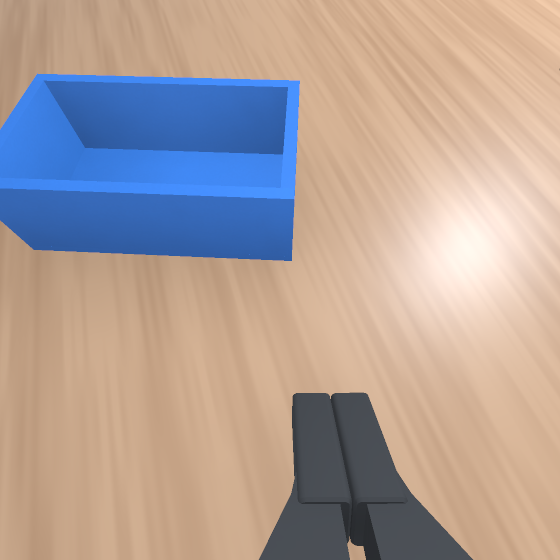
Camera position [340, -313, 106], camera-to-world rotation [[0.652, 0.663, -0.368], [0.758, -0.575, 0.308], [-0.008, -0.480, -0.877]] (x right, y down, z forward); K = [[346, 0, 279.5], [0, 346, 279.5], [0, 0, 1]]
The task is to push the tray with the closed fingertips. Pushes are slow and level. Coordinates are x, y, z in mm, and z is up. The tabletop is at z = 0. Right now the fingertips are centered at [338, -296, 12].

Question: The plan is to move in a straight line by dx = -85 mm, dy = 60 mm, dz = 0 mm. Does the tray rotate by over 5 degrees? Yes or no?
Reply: Yes

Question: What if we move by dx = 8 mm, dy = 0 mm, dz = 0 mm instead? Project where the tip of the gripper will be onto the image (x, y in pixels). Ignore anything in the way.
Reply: [353, 438]

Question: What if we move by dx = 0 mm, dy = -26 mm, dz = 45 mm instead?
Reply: [218, 505]

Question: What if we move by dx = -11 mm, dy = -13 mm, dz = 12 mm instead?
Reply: [258, 403]

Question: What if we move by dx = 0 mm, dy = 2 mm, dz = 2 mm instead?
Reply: [337, 404]
